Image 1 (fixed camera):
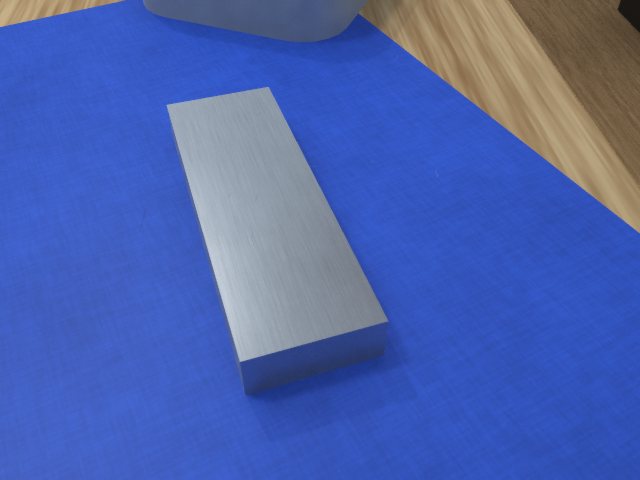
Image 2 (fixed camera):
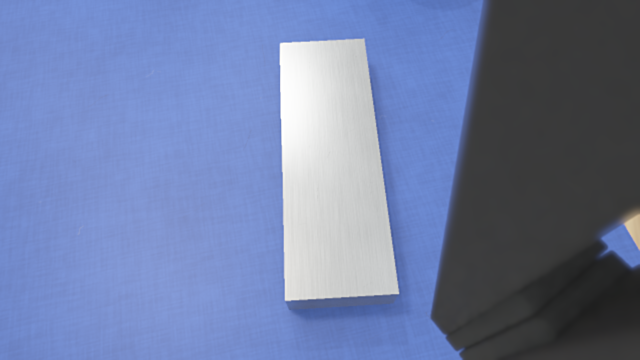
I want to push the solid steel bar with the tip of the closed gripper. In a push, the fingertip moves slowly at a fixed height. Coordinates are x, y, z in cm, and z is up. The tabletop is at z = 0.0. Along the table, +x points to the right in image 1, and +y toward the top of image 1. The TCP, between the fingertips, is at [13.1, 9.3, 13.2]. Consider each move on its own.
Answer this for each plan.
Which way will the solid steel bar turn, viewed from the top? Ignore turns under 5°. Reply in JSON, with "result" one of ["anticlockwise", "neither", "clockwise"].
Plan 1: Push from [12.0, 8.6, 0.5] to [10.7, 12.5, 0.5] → {"result": "neither"}
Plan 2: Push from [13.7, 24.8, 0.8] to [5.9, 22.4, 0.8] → {"result": "anticlockwise"}
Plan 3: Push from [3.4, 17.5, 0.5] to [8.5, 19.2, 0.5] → {"result": "clockwise"}
